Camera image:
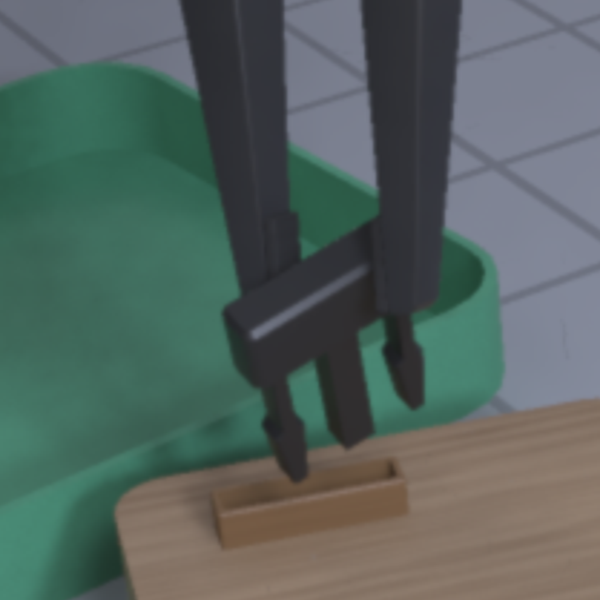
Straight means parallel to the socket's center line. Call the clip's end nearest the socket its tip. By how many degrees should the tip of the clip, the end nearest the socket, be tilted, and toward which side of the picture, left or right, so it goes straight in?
3.0° to the left
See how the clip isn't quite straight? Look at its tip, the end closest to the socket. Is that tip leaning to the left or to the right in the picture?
Right
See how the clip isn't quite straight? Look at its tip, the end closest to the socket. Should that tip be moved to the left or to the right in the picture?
Left
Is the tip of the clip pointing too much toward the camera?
No
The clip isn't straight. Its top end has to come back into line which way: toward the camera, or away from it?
away
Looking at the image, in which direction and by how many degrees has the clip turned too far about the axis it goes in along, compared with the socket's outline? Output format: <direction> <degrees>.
counterclockwise 20.6
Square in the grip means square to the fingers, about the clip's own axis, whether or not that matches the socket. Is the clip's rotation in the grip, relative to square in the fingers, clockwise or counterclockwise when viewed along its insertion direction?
Clockwise
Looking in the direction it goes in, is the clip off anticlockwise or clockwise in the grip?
clockwise
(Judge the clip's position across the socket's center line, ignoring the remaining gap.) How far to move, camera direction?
7.5 mm away from the camera.
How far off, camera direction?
7.5 mm too close to the camera.
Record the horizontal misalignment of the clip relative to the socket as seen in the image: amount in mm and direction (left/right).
8.4 mm right
